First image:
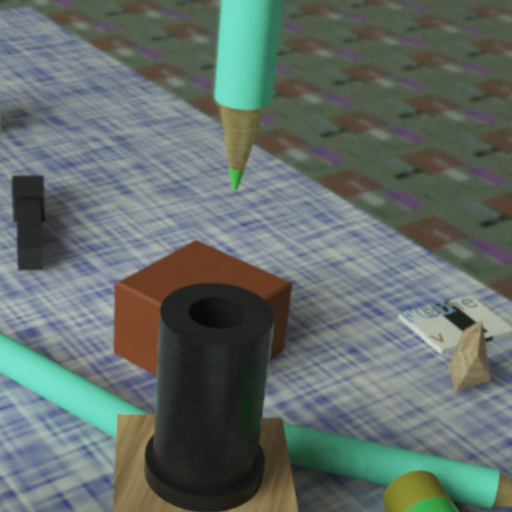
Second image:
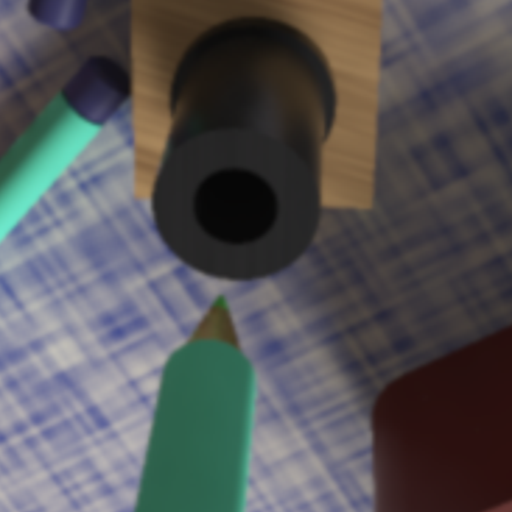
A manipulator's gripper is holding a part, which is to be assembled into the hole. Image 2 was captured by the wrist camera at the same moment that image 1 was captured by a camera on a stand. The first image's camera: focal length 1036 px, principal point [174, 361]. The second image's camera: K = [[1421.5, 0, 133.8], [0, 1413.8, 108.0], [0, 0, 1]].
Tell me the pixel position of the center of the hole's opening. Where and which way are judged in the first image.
[217, 312]

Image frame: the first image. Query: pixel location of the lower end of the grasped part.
[235, 188]

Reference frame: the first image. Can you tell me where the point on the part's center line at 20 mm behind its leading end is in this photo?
[243, 94]

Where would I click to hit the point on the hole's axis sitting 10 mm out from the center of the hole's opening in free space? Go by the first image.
[220, 273]

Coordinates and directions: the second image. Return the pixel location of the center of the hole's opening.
[235, 206]

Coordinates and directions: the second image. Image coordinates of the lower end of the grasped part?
[221, 298]

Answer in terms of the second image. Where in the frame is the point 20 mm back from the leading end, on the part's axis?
[208, 383]

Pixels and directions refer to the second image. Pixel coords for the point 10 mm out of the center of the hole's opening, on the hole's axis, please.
[230, 236]

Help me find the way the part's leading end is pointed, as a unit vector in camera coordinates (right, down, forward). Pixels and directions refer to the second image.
[0.13, -0.37, 0.92]

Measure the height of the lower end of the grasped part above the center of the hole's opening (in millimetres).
30.5 mm

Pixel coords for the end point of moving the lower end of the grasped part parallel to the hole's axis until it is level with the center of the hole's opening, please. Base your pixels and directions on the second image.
[237, 198]

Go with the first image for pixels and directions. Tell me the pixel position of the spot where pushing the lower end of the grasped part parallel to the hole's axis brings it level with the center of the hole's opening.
[223, 313]

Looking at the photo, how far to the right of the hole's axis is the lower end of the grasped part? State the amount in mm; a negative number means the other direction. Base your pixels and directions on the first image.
1.4

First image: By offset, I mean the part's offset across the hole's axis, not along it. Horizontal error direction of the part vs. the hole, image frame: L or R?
R

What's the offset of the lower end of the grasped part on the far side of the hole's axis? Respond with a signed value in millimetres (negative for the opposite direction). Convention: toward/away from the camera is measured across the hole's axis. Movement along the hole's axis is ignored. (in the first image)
-0.2

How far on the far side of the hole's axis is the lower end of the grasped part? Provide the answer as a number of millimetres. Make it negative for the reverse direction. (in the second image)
-1.4

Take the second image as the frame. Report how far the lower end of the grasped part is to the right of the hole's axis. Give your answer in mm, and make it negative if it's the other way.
0.1
